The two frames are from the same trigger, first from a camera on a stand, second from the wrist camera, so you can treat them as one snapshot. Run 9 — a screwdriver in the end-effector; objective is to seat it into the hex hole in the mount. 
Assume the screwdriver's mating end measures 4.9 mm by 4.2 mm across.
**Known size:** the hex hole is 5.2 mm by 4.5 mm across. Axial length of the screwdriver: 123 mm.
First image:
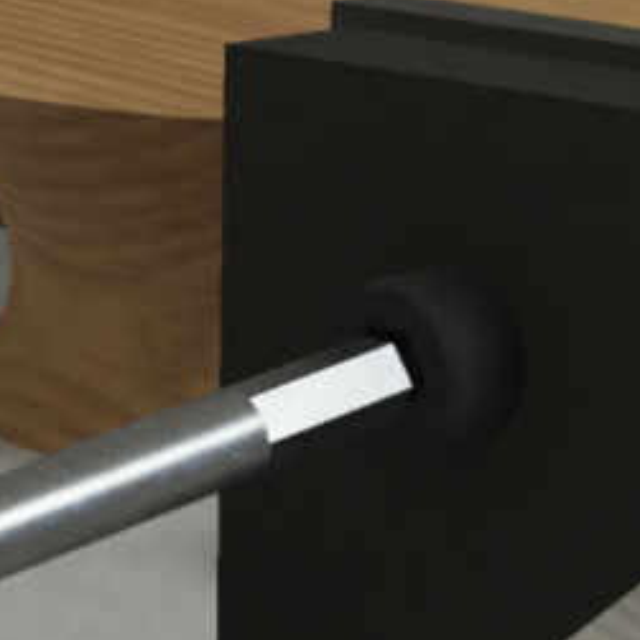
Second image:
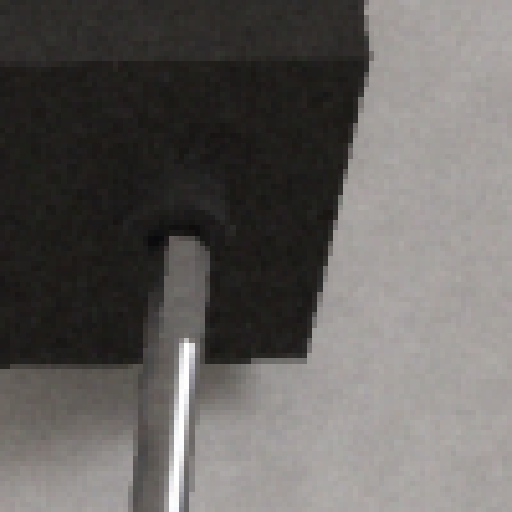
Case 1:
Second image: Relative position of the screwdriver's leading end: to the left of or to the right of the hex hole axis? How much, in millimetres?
Right, 1 mm

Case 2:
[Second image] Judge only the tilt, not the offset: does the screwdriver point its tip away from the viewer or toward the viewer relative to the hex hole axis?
Toward

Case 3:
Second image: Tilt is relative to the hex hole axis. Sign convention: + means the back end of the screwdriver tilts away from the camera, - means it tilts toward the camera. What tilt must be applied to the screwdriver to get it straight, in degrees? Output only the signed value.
-9
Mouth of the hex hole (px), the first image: (383, 373)
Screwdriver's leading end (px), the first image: (384, 376)
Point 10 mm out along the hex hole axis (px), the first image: (254, 404)
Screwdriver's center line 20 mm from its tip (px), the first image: (85, 493)
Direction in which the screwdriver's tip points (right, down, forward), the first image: [0.74, -0.33, 0.58]
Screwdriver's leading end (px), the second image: (182, 247)
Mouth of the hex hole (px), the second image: (175, 242)
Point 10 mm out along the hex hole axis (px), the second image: (182, 337)
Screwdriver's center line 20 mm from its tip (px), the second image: (163, 462)
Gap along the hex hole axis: 1 mm
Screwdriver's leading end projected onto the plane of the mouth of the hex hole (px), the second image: (182, 241)
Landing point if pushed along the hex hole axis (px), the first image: (392, 374)

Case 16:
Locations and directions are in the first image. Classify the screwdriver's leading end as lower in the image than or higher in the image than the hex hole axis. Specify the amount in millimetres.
0 mm

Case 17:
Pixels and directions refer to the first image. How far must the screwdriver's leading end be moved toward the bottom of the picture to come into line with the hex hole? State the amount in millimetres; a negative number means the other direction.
0
